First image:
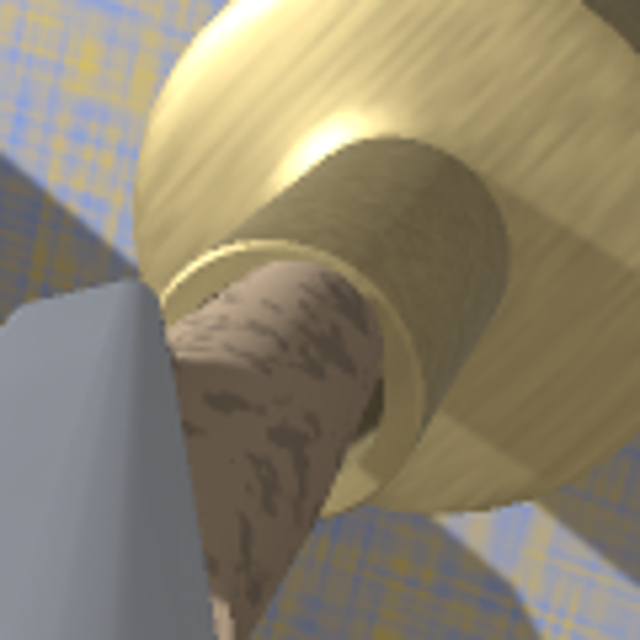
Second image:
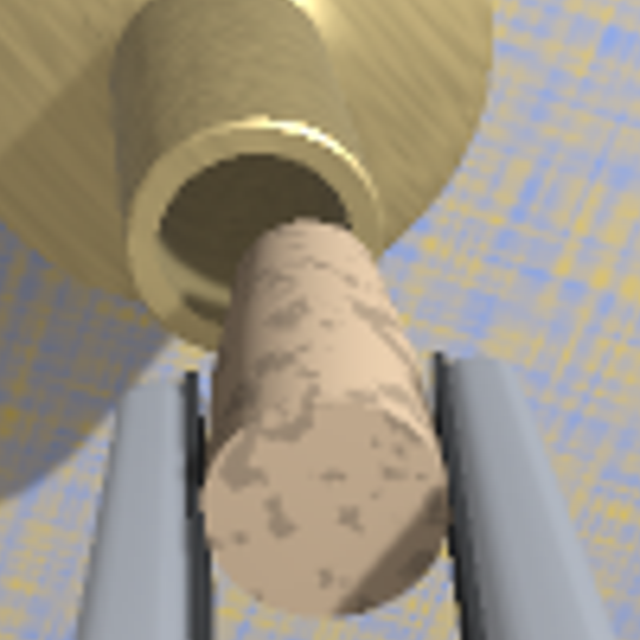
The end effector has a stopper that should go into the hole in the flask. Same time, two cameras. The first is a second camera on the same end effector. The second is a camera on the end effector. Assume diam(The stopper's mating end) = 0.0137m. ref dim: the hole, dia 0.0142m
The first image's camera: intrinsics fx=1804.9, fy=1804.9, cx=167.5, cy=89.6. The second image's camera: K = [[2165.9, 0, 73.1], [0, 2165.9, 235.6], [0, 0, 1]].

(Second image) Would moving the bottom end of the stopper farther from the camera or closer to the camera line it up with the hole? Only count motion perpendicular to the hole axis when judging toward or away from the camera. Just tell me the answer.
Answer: closer
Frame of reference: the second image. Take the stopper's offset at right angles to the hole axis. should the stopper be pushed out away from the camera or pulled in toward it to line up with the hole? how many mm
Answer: pulled in toward the camera, 4 mm
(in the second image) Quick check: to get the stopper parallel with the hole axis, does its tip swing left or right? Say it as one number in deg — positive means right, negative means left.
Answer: -4
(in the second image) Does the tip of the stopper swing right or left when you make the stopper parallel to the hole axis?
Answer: left
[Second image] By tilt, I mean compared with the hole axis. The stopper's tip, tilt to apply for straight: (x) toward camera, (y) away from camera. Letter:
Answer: x
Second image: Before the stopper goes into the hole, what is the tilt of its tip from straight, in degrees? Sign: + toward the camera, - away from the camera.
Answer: -4°
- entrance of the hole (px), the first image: (276, 384)
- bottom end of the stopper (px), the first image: (302, 339)
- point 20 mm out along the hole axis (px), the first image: (172, 503)
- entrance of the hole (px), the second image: (254, 243)
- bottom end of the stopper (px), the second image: (307, 288)
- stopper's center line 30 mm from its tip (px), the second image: (323, 487)
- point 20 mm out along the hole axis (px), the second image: (281, 373)
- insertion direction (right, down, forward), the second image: [-0.01, -0.42, 0.91]
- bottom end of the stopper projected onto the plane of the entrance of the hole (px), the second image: (303, 276)
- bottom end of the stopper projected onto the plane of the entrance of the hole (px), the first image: (311, 329)
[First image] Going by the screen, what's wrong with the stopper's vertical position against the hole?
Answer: It's high
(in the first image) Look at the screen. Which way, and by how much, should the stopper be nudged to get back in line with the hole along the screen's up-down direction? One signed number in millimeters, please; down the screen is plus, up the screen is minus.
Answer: +4 mm
